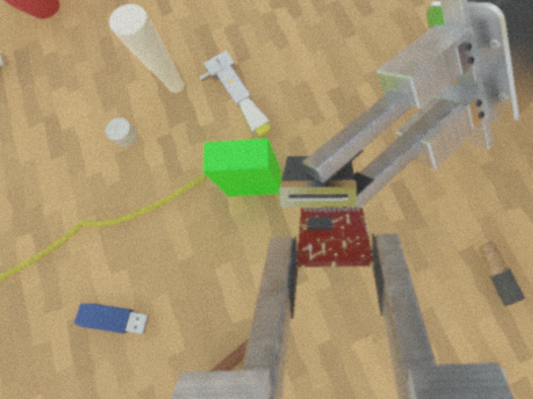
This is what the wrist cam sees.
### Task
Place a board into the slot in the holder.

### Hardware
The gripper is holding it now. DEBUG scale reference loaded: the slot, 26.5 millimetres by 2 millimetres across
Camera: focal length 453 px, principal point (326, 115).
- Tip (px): (331, 208)
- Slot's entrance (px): (318, 197)
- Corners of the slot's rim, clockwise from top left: (288, 195), (347, 194), (347, 198), (288, 199)
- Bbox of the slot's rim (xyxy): [288, 194, 347, 199]
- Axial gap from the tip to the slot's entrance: 11 mm
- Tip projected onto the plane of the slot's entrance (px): (331, 197)

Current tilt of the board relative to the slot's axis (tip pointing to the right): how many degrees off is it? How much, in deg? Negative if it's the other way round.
-1

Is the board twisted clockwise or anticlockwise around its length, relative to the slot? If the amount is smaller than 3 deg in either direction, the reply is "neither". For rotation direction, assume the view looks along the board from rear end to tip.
neither

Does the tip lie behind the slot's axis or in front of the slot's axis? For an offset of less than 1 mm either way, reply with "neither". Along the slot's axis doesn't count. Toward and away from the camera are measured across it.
neither

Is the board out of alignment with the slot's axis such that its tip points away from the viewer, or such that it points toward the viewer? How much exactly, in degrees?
Away, 1 deg

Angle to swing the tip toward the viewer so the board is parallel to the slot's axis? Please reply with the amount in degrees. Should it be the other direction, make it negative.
1
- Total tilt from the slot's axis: 1 deg
